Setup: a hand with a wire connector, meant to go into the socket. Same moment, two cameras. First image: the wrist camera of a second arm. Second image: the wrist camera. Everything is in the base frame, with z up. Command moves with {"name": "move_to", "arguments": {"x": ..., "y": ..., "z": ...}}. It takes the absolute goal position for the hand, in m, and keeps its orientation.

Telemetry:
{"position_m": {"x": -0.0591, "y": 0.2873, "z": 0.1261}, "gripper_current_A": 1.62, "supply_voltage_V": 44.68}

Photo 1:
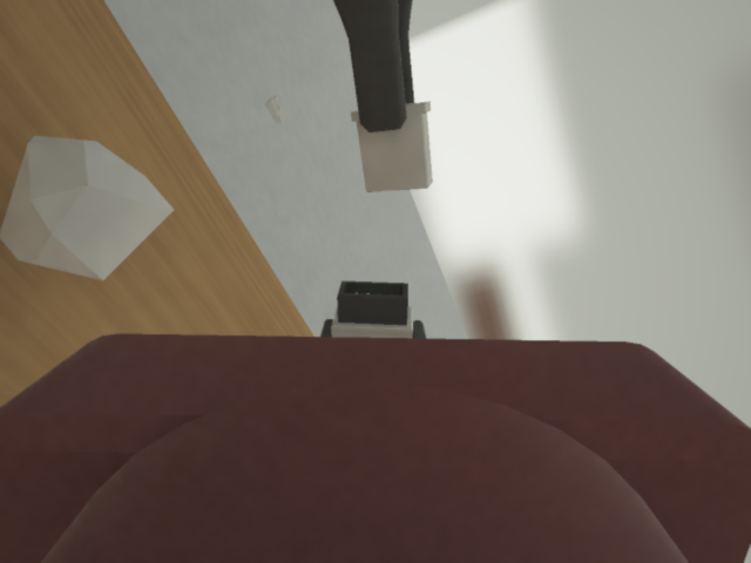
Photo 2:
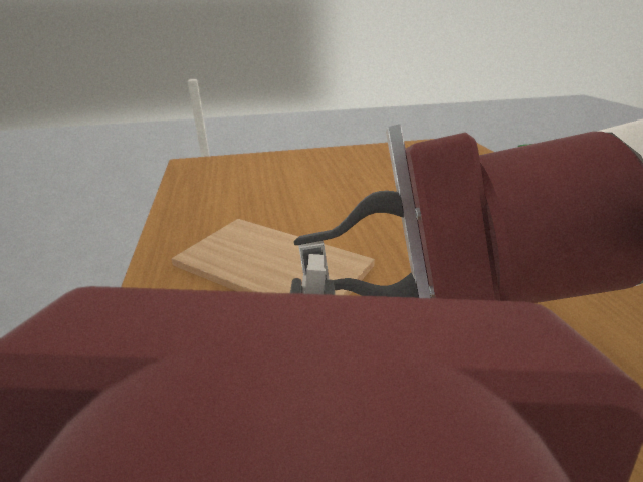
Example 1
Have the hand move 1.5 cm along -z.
{"name": "move_to", "arguments": {"x": -0.0591, "y": 0.2873, "z": 0.1111}}
